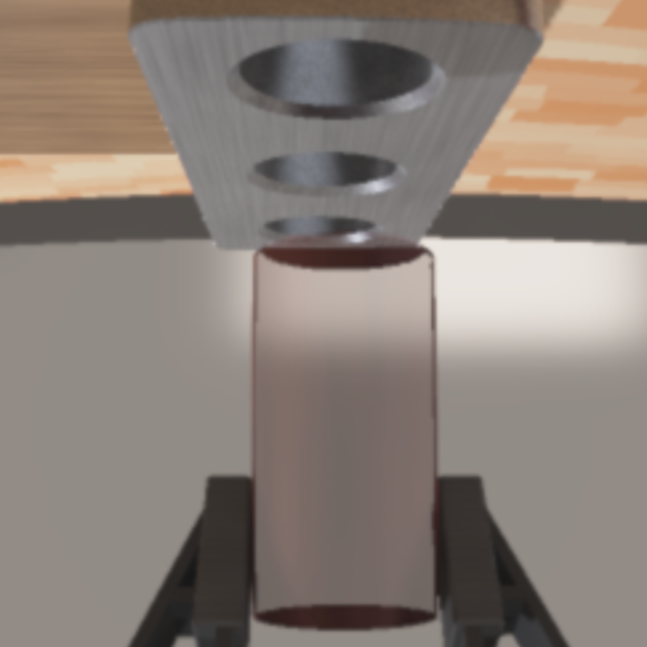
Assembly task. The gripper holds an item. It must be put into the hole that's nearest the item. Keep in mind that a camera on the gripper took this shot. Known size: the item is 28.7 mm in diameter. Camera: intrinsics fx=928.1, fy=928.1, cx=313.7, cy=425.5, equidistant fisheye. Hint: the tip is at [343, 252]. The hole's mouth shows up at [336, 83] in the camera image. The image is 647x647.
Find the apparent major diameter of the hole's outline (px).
194
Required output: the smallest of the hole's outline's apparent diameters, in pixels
71
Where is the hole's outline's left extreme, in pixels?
[239, 85]
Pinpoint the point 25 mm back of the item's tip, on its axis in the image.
[344, 410]
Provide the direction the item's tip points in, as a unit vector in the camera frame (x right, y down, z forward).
[0.00, -1.00, 0.06]
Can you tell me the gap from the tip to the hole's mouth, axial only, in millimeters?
28.3
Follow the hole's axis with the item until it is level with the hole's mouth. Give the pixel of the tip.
[342, 86]
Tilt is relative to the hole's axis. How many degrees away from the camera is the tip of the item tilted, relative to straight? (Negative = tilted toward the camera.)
3°
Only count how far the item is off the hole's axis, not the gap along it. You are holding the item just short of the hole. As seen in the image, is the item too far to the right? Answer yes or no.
Yes
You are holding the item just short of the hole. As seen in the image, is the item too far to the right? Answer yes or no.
Yes
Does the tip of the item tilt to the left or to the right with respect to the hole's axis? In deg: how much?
0°
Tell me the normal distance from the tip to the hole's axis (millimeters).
1.6
